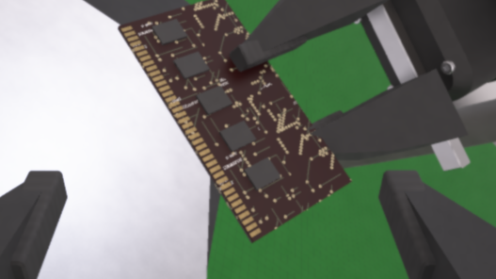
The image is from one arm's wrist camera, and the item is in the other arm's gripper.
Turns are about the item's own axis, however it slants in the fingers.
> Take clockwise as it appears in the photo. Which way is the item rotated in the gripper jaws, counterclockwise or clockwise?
Counterclockwise
